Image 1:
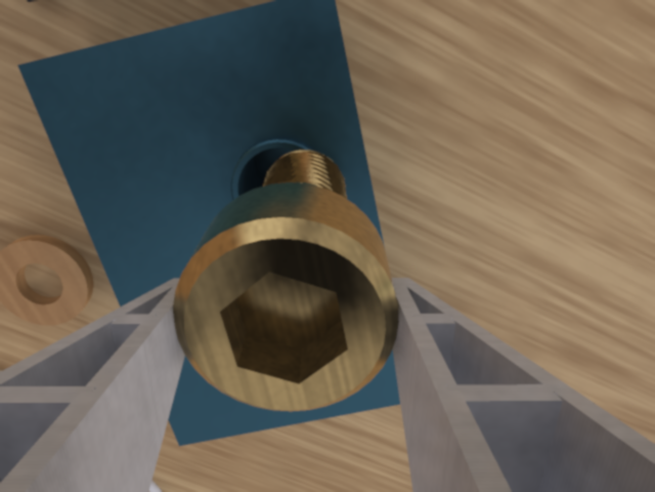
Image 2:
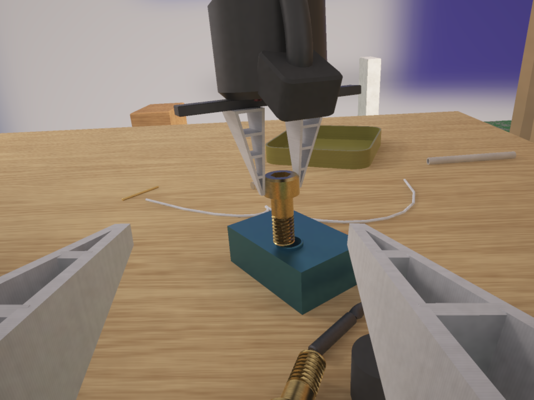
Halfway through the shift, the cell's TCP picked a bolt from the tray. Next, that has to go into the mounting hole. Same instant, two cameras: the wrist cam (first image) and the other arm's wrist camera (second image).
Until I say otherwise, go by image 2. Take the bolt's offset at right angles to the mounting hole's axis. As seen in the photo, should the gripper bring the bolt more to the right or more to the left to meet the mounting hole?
It should bring it more to the right.
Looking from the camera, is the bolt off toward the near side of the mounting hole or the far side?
Near side
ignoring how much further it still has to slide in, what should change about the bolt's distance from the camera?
make it farther
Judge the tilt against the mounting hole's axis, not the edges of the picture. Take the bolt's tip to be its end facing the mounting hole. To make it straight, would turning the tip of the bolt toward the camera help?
No
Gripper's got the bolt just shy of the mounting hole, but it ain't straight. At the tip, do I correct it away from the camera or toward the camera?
Away
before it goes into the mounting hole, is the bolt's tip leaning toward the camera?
yes
